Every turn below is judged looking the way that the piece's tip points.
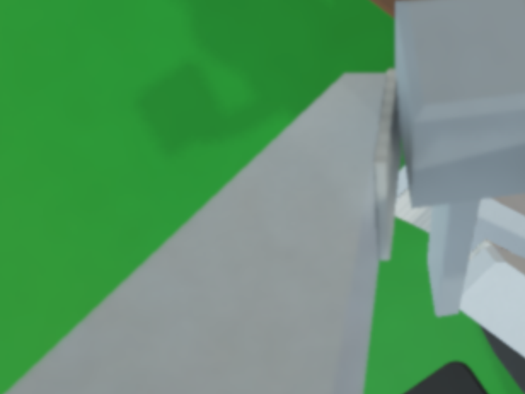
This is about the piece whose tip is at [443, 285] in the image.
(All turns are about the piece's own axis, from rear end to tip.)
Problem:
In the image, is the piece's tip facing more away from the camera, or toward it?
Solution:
Away
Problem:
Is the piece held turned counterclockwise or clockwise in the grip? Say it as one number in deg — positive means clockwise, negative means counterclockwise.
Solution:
-10
